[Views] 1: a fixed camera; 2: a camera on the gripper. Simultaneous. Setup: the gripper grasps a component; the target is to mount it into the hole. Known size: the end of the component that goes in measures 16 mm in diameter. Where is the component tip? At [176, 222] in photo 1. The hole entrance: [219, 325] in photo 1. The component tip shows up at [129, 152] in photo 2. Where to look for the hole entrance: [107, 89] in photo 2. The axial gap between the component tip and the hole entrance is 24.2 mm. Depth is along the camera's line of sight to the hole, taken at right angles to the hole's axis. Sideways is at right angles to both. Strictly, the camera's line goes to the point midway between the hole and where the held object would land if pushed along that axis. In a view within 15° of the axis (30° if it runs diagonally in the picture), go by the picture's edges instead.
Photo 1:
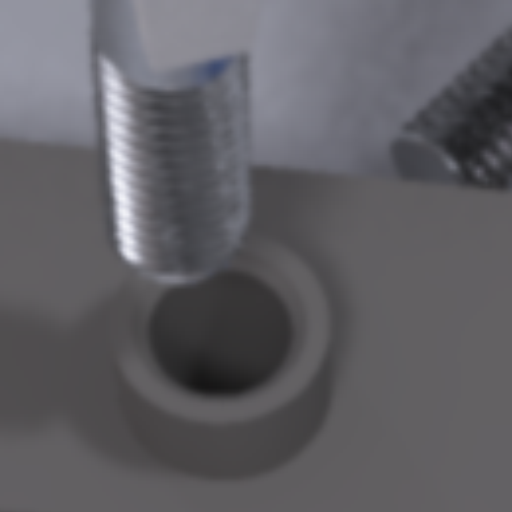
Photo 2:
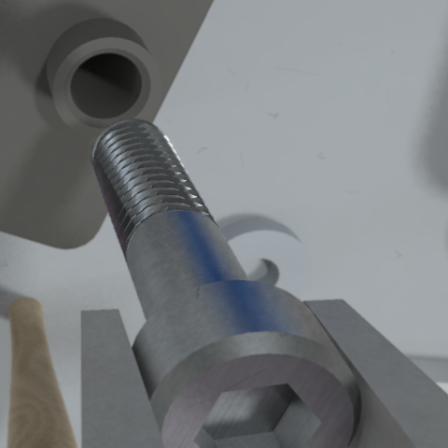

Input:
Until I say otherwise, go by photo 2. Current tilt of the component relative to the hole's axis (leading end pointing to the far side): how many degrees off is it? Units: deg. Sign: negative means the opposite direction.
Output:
2
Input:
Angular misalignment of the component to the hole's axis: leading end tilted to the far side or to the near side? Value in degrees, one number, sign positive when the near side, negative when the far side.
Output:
-2
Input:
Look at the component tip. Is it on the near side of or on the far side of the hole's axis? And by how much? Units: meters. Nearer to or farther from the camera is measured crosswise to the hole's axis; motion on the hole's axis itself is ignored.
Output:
Far side, 0.0035 m
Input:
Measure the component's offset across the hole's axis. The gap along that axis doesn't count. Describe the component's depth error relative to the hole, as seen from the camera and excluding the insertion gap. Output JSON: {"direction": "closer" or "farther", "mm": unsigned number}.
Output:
{"direction": "farther", "mm": 3.5}
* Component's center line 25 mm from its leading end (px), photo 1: [171, 90]
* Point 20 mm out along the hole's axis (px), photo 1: [210, 232]
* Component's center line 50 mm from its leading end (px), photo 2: [198, 304]
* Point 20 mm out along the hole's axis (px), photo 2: [124, 127]
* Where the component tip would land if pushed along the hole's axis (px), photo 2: [108, 103]
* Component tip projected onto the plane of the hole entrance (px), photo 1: [189, 335]
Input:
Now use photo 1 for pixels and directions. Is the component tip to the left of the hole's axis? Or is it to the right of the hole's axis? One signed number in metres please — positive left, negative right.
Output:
0.0035
